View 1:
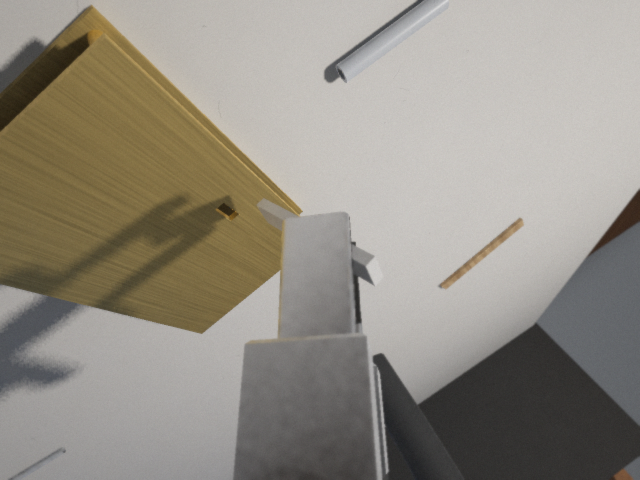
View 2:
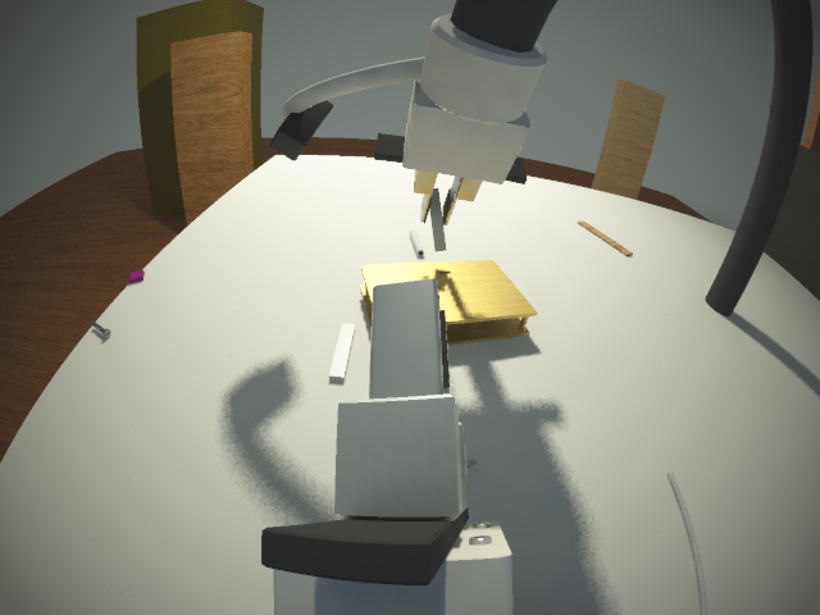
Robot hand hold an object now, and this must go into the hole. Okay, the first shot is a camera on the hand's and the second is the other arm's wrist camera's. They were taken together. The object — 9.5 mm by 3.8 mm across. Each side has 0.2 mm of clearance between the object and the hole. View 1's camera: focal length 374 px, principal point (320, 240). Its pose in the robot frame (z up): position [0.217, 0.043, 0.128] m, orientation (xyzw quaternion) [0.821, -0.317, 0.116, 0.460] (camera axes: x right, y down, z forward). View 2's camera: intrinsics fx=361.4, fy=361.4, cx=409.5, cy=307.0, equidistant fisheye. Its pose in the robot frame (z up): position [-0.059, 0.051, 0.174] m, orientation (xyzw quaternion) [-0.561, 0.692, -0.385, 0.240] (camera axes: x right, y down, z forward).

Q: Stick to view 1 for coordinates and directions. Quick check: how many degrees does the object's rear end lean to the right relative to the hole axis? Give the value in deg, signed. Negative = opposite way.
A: +17
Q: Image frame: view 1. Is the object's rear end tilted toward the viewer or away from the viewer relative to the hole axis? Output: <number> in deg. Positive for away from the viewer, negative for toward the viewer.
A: -14
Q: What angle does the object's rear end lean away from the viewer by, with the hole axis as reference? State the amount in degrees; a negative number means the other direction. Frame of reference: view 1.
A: -14
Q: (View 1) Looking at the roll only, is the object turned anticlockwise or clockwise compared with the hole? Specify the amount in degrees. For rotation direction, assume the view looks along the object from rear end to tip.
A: 14 degrees clockwise
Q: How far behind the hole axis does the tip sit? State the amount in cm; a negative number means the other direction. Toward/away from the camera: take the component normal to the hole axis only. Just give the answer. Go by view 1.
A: -0.5
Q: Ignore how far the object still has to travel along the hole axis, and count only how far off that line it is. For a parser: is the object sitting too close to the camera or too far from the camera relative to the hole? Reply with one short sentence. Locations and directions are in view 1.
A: It is too close to the camera.
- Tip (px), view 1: (265, 210)
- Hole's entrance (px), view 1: (227, 212)
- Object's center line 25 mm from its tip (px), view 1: (309, 234)
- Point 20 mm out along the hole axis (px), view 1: (246, 247)
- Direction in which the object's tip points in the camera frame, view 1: [-0.65, -0.36, 0.67]
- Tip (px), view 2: (440, 250)
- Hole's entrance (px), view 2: (445, 272)
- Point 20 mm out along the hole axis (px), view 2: (448, 251)
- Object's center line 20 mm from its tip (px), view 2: (437, 227)
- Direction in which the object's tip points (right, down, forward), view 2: [0.14, 0.94, 0.32]
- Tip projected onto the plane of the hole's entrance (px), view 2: (438, 264)
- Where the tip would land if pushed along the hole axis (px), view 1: (251, 188)
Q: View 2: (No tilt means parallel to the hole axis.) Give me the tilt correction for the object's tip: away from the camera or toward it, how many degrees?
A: Away from the camera, 15°
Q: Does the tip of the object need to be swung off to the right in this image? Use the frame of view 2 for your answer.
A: No.
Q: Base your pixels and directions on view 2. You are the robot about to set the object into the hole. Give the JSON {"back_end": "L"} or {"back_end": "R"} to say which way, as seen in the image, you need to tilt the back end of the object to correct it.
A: {"back_end": "R"}
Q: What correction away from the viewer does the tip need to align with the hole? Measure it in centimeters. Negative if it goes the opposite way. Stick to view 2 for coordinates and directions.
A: -1.2
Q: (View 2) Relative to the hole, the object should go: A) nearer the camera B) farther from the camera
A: A
